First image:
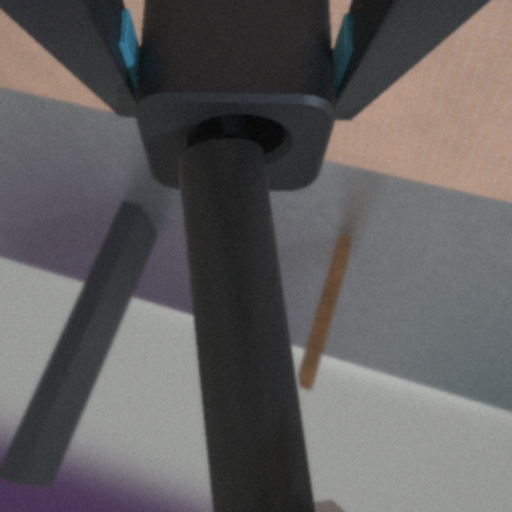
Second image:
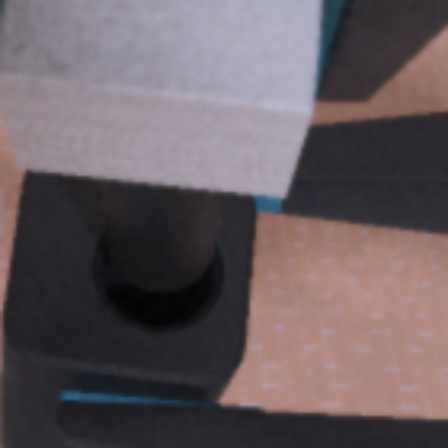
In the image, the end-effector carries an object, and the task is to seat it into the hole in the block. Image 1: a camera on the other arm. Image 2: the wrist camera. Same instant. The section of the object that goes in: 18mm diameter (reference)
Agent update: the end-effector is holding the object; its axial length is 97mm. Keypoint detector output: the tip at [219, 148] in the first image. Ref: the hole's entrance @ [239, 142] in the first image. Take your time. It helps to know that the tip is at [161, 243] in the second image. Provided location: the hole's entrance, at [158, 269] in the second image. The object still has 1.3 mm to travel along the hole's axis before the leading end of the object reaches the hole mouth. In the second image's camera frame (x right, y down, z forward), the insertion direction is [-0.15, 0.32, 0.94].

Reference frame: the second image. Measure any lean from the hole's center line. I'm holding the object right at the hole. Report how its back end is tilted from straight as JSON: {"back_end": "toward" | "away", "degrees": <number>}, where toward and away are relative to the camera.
{"back_end": "toward", "degrees": 8.6}

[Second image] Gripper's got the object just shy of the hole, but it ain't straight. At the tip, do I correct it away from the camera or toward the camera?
Toward

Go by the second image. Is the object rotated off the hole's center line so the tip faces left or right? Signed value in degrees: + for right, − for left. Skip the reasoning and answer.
4.4

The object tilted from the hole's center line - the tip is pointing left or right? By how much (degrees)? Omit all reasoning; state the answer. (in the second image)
right, 4.4°

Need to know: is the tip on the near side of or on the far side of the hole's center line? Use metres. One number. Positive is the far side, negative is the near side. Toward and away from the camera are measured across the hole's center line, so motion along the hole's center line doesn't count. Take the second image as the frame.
0.0042

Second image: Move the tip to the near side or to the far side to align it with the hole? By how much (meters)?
near side, 0.0042 m
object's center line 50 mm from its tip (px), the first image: [249, 394]
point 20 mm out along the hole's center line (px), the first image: [238, 231]
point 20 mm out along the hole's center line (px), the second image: [174, 220]
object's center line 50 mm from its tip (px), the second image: [164, 133]
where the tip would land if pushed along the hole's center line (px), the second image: [160, 246]
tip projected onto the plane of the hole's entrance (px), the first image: [219, 142]
